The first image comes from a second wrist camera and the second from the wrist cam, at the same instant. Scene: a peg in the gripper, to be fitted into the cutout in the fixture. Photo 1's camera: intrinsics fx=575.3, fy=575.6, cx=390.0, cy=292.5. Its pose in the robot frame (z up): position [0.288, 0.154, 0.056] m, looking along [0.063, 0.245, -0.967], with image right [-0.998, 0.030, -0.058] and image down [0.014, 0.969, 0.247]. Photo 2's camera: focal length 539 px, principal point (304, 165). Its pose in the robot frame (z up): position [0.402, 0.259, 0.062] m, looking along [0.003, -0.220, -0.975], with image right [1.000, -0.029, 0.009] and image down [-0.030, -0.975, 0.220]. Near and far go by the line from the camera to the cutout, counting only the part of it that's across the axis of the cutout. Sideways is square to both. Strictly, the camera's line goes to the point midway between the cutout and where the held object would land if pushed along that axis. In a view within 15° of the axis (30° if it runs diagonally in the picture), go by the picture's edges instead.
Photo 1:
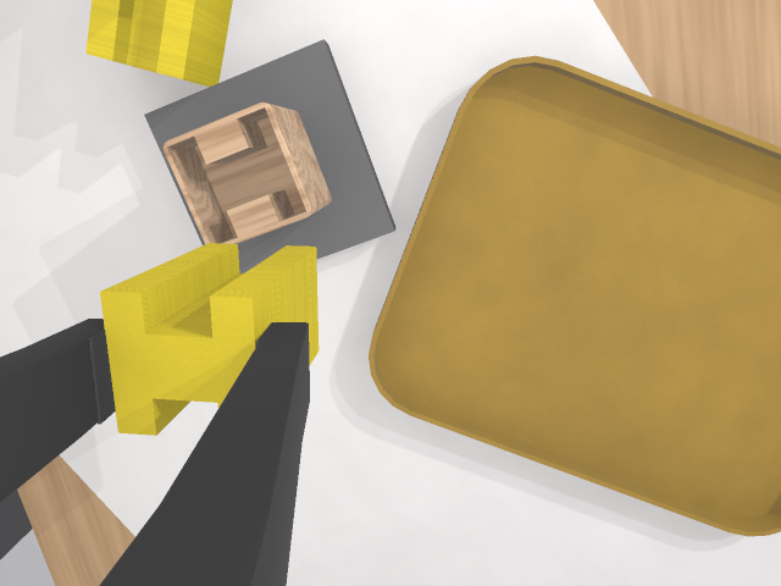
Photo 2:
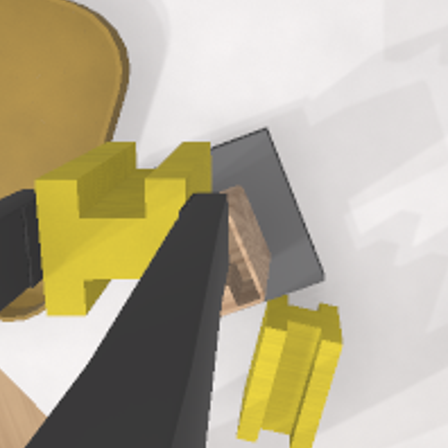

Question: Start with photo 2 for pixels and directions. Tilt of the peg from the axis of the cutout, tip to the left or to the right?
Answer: left

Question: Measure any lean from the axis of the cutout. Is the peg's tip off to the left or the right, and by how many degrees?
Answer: The left, 2°

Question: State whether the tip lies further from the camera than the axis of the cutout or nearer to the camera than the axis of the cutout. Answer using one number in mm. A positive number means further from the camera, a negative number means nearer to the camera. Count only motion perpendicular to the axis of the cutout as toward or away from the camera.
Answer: -28.5

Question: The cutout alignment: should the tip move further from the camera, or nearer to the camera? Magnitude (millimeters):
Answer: further, 28.5 mm

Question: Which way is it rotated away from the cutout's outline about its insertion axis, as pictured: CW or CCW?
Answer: CW

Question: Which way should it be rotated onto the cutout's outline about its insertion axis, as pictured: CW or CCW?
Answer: CCW

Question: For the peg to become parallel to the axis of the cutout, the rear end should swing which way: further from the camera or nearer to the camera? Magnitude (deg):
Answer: further, 3°

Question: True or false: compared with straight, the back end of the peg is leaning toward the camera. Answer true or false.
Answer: true
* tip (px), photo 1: (264, 297)
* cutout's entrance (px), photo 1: (237, 179)
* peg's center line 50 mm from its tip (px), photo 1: (206, 347)
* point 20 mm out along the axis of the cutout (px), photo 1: (218, 183)
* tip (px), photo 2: (161, 191)
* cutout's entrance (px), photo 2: (201, 274)
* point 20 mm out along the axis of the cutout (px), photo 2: (193, 295)
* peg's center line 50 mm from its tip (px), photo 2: (128, 231)
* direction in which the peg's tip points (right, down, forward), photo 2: [-0.07, -0.20, 0.98]
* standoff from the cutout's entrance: 13.7 mm
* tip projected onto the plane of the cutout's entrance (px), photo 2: (169, 182)
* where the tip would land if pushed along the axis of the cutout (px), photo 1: (274, 288)
